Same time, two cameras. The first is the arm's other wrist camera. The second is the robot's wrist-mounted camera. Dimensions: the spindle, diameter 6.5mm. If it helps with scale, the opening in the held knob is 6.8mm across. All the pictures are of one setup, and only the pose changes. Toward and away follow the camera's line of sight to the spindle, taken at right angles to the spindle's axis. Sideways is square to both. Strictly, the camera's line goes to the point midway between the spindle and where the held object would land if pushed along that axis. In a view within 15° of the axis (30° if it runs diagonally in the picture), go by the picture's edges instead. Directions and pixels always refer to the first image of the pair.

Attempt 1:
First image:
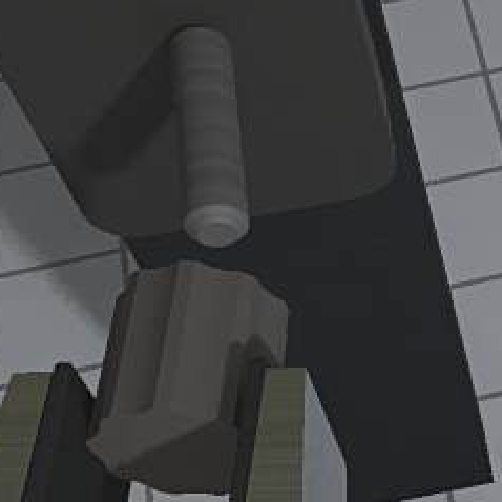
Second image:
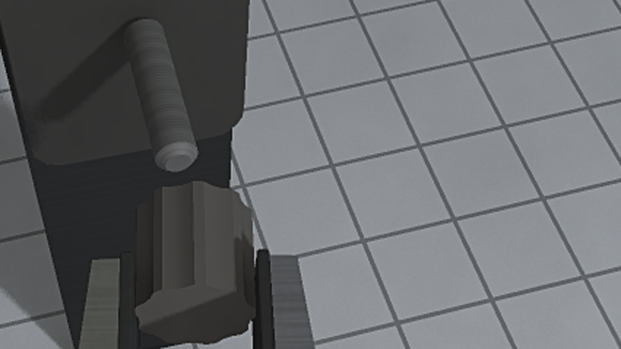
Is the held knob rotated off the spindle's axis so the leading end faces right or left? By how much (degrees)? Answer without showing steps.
right, 11.7°
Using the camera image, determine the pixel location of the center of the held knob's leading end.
[205, 308]
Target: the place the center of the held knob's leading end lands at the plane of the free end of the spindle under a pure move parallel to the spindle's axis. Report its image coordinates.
[196, 202]

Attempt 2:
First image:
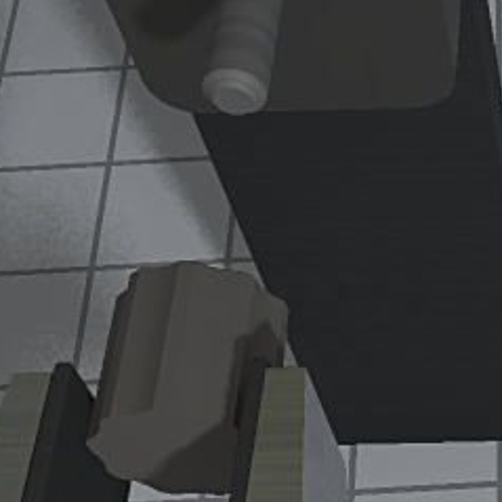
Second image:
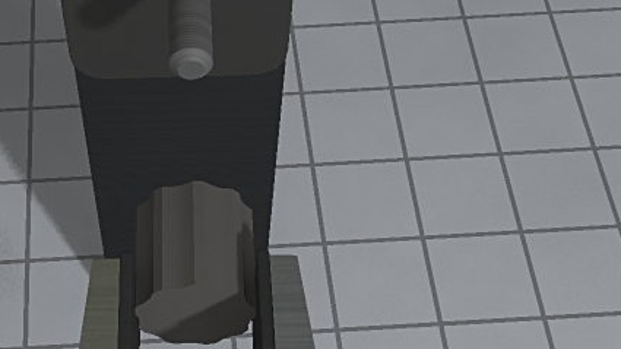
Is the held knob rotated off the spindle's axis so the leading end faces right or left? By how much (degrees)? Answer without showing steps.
right, 0.3°
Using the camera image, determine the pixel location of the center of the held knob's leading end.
[205, 308]
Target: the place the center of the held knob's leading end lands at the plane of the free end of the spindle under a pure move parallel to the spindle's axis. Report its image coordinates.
[237, 117]

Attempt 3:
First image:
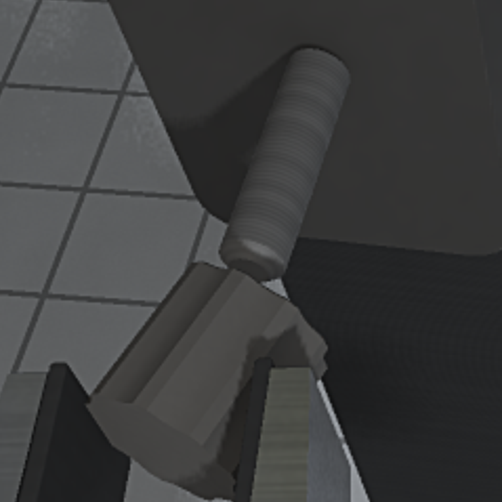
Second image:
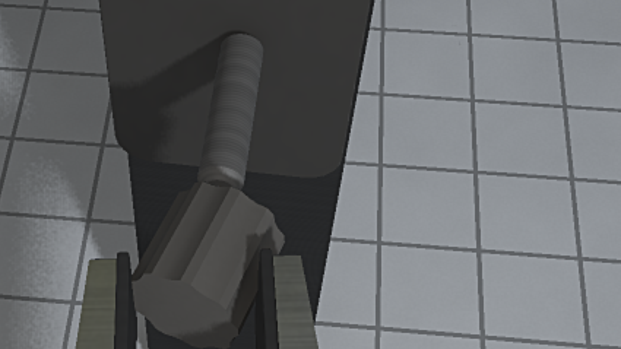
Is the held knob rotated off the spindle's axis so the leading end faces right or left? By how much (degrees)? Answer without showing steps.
right, 14.8°
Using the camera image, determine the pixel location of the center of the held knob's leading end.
[257, 317]
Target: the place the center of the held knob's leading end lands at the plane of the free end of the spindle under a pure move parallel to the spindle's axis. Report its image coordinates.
[271, 276]

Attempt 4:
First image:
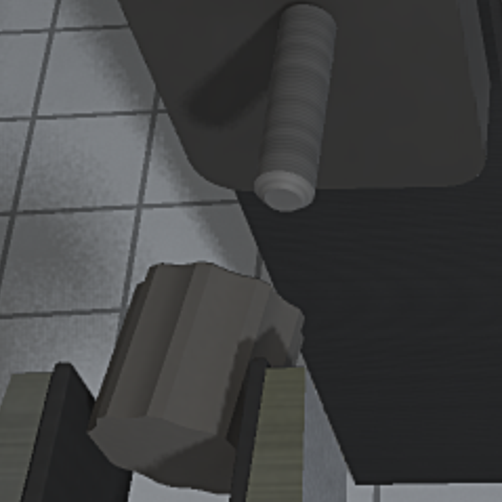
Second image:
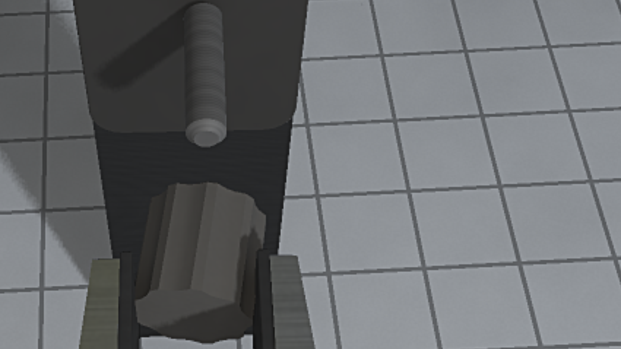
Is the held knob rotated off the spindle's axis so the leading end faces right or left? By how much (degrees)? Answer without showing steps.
right, 7.1°
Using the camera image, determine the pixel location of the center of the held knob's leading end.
[223, 305]
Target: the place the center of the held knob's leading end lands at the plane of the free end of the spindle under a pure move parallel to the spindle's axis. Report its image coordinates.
[253, 127]

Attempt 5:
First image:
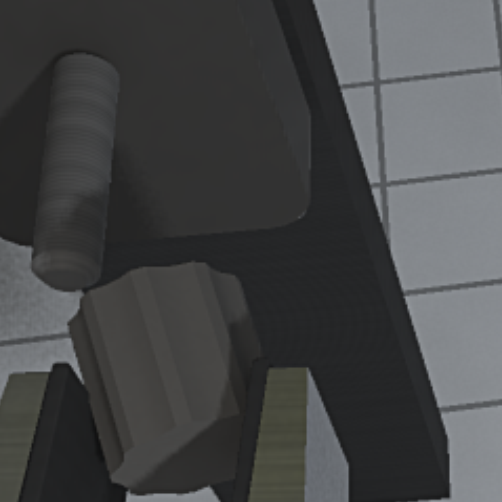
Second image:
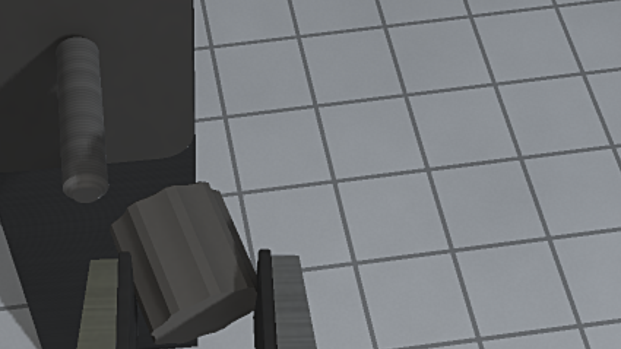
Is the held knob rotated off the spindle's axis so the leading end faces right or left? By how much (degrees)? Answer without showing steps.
left, 17.6°
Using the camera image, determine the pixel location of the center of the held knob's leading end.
[156, 305]
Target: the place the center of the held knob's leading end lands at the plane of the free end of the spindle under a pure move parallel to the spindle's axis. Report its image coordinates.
[160, 247]
